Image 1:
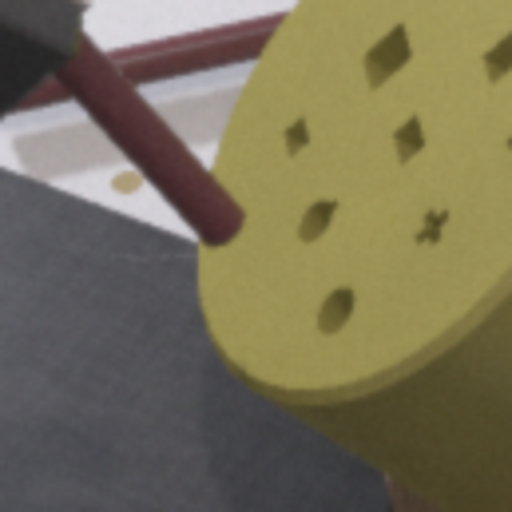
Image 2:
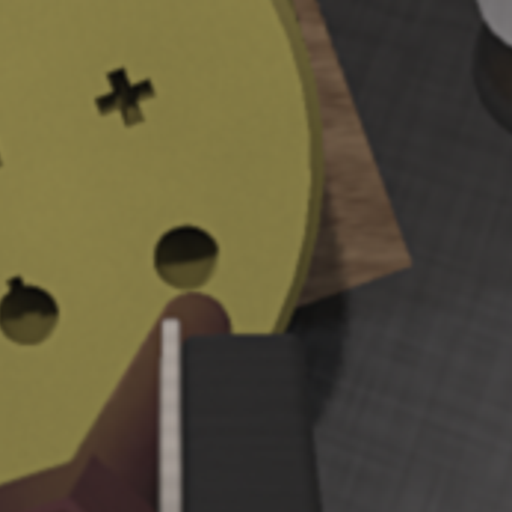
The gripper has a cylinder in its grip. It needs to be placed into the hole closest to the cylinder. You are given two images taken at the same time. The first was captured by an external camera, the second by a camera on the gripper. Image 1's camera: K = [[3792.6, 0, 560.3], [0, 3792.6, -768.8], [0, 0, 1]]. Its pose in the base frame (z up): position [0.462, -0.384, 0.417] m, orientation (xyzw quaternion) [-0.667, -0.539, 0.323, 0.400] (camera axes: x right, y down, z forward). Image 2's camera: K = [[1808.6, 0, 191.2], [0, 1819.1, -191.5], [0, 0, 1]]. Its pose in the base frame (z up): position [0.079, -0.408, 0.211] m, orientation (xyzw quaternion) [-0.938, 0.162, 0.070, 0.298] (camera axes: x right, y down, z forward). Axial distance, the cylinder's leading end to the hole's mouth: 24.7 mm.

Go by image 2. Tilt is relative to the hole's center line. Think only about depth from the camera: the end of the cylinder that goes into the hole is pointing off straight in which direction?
Away from the camera
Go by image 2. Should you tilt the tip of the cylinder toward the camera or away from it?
toward
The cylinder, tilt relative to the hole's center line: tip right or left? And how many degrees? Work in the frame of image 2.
right, 8°
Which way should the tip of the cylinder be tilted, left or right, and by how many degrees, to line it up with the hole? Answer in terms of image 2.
Left, 8 degrees
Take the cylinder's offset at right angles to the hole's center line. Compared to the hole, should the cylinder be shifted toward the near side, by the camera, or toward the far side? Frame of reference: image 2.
Toward the far side, 2 mm.
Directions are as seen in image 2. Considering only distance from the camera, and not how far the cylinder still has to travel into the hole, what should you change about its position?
Move it farther from the camera
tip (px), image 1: (227, 230)
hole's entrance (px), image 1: (335, 310)
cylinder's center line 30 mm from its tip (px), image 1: (105, 94)
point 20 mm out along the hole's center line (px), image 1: (238, 247)
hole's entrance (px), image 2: (186, 257)
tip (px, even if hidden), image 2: (196, 327)
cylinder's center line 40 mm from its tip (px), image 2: (127, 460)
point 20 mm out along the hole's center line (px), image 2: (188, 332)
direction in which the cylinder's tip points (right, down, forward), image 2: [0.13, 0.03, 0.99]
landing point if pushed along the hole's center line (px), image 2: (193, 236)
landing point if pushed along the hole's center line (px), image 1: (347, 309)
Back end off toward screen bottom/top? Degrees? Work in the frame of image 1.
Toward screen top, 12°
